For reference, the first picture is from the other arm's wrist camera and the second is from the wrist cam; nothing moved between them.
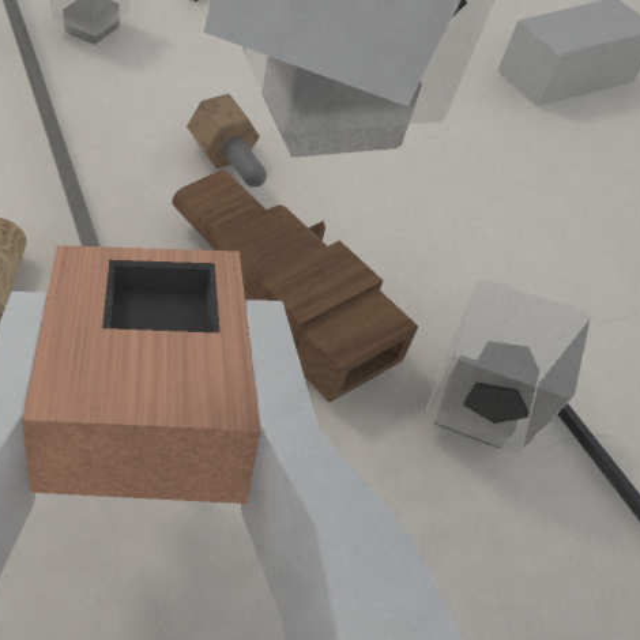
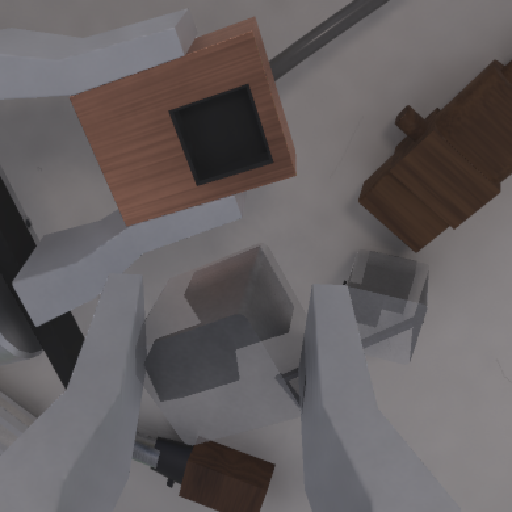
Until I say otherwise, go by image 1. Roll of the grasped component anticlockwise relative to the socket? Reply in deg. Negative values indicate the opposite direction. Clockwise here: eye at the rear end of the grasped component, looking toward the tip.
10
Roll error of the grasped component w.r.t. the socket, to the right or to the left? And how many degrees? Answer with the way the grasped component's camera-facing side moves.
10° right
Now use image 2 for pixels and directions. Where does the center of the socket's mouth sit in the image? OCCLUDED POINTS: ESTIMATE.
(221, 137)
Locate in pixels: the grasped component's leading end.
(244, 287)
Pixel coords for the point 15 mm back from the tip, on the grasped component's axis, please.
(230, 331)
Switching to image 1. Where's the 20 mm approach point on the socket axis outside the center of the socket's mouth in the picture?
(167, 185)
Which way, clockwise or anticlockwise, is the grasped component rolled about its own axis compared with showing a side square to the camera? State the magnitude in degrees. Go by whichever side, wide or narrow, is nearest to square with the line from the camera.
25° anticlockwise
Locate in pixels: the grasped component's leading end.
(327, 122)
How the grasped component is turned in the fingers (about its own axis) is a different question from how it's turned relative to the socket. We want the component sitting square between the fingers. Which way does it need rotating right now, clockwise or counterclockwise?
It needs rotating clockwise, by 32°.
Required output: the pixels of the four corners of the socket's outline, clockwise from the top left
(113, 262), (210, 265), (214, 329), (107, 325)
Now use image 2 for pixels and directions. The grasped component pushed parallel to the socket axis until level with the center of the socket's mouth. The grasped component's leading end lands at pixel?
(251, 221)
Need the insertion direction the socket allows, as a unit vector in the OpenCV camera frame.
[0.11, -0.53, 0.84]
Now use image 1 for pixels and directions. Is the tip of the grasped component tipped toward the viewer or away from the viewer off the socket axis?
away
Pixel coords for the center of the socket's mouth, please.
(161, 294)
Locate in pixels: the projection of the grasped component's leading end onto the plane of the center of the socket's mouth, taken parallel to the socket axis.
(291, 298)
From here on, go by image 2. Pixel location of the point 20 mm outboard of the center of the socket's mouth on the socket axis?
(213, 171)
